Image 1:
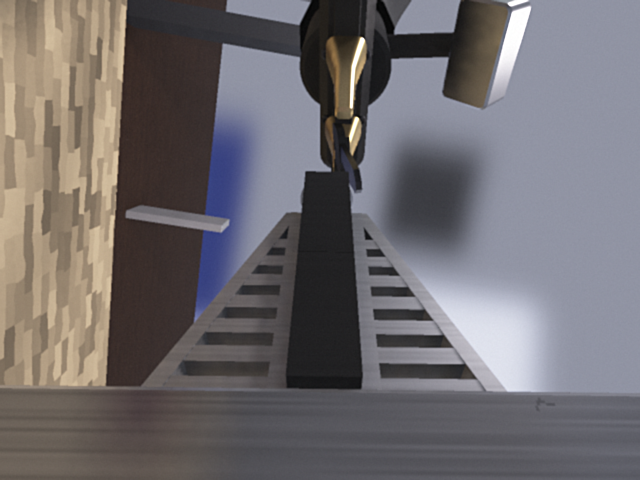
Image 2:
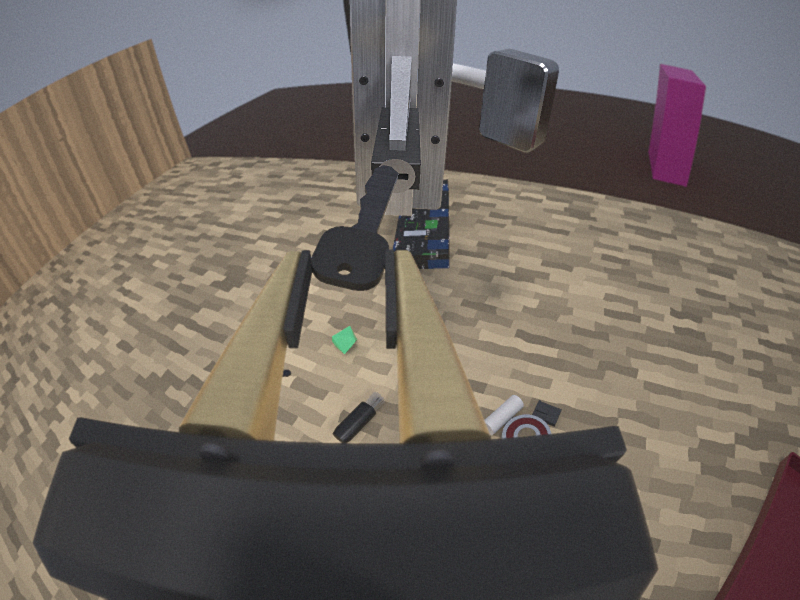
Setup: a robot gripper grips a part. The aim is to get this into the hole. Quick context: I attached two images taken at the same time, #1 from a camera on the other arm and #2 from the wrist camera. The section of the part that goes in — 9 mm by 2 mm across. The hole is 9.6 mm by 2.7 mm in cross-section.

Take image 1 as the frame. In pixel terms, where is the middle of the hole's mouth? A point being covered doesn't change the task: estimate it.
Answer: (326, 199)

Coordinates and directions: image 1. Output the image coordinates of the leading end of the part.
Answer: (358, 185)

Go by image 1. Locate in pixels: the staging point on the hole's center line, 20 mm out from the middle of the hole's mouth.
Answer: (327, 166)

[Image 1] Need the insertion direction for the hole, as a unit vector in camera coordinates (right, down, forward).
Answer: [-0.01, 0.61, -0.79]

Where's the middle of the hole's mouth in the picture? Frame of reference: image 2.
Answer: (395, 176)

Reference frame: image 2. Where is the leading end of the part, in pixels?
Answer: (387, 168)

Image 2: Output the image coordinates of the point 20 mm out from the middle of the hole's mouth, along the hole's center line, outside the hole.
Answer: (393, 204)

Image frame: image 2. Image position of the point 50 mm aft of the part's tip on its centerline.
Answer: (343, 275)

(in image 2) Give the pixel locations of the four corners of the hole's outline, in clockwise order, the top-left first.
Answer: (383, 172), (408, 173), (408, 179), (383, 179)

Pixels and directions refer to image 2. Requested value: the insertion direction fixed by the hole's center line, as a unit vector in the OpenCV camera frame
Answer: [0.04, -0.70, 0.72]

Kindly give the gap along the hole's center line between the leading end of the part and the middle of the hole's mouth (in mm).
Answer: 12.6 mm

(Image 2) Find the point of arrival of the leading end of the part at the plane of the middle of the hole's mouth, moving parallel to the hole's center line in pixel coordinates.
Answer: (389, 152)

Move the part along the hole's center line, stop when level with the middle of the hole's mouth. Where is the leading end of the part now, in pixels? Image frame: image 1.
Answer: (361, 208)

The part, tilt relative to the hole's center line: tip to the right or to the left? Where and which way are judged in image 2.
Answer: Right

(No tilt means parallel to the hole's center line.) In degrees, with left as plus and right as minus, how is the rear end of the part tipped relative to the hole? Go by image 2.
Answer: +10°

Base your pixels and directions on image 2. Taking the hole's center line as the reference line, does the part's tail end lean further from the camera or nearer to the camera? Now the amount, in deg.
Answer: Further, 7°

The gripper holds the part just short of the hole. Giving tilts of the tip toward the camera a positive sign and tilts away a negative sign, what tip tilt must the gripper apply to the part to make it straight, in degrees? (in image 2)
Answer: -7°

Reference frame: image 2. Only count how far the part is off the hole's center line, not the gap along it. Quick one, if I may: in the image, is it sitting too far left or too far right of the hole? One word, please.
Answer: left

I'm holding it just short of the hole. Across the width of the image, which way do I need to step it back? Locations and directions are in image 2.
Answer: To the right.

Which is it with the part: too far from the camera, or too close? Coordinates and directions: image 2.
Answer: Too close to the camera, 9.8 mm.

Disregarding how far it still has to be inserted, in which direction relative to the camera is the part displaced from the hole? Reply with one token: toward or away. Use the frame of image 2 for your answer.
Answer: toward

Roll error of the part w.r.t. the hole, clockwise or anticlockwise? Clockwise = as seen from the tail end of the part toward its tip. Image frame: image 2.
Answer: Clockwise

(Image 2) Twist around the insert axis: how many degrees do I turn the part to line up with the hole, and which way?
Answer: 6°, counterclockwise

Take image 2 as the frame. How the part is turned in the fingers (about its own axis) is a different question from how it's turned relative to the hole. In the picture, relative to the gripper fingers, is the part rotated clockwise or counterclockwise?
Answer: It's rotated clockwise.

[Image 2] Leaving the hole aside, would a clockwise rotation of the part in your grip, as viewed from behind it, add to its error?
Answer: Yes

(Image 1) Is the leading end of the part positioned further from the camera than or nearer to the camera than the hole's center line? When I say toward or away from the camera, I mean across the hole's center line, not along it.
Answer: Further

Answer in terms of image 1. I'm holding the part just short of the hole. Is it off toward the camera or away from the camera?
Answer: It's off away from the camera.
